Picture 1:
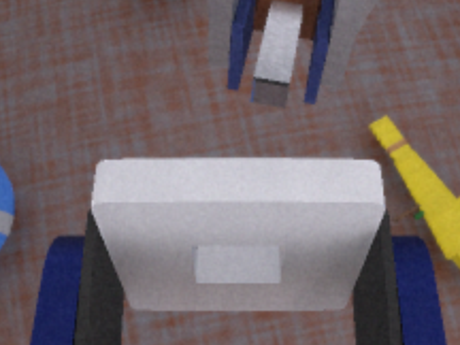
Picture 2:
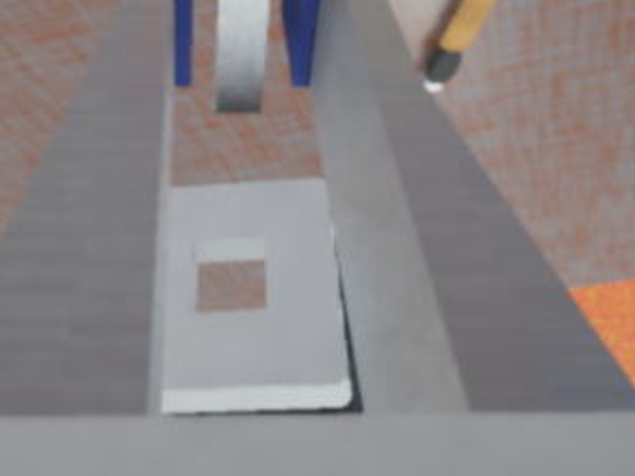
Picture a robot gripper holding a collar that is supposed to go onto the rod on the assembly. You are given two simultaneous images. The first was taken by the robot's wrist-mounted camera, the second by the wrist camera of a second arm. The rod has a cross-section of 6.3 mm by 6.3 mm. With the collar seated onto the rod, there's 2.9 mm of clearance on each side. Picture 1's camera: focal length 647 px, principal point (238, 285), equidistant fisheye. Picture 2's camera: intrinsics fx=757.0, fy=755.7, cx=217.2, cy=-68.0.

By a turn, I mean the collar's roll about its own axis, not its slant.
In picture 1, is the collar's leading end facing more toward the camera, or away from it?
Away
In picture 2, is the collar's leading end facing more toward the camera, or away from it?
Toward
